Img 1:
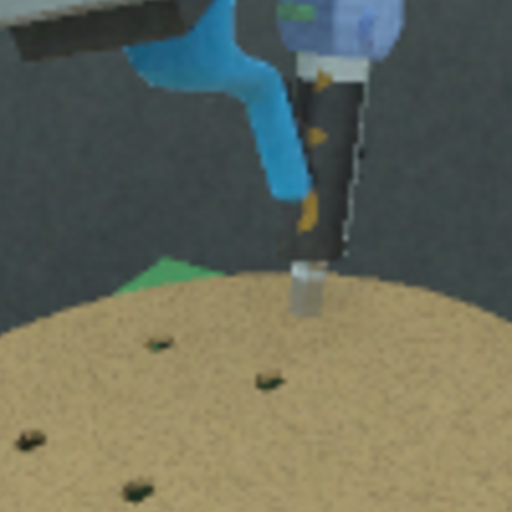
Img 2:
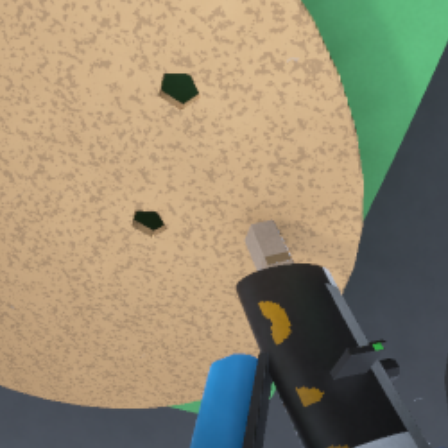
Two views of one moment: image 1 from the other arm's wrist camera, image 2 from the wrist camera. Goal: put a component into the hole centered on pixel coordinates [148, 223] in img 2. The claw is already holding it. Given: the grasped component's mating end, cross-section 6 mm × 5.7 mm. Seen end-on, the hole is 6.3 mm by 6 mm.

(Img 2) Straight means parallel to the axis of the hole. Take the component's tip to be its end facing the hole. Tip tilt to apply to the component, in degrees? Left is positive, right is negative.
-22.7°
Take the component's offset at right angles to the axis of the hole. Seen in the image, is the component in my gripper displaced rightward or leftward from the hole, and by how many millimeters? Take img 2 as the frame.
Rightward, 18 mm
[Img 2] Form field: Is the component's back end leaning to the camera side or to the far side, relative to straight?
The back end leans 2.2° to the far side.
